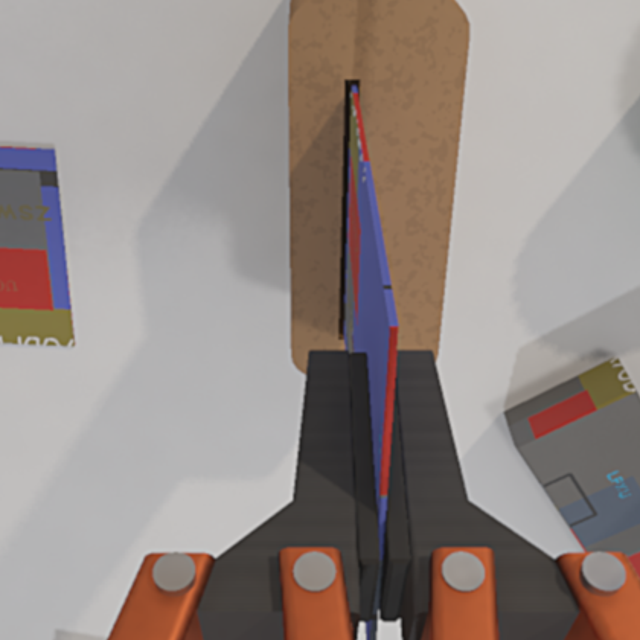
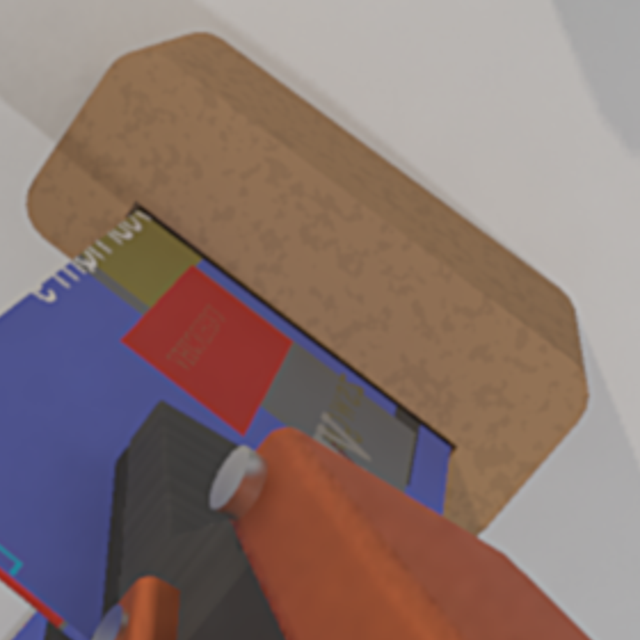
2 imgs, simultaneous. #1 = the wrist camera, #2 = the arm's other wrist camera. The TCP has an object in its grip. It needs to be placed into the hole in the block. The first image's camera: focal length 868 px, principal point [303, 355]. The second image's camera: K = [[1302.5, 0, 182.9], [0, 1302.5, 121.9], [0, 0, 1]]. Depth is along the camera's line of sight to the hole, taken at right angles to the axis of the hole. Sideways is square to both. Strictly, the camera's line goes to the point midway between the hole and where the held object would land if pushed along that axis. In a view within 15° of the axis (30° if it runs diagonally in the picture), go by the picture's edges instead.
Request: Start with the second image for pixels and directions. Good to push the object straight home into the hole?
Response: Yes. It's lined up and straight, so push it straight in.
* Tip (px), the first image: [349, 222]
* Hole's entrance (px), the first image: [348, 221]
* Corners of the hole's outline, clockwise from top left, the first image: [344, 79], [360, 79], [351, 340], [338, 340]
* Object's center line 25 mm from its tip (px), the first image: [355, 280]
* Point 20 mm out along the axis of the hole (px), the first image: [353, 265]
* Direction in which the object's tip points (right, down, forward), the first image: [0.00, -0.54, 0.84]
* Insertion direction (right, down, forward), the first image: [0.00, -0.54, 0.84]
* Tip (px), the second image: [290, 328]
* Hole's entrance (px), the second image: [288, 329]
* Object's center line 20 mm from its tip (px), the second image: [264, 376]
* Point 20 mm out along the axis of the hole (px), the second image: [261, 376]
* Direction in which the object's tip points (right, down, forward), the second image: [0.24, -0.14, 0.96]
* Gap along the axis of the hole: 0.3 mm
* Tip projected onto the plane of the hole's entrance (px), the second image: [290, 328]
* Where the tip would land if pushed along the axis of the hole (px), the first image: [349, 221]
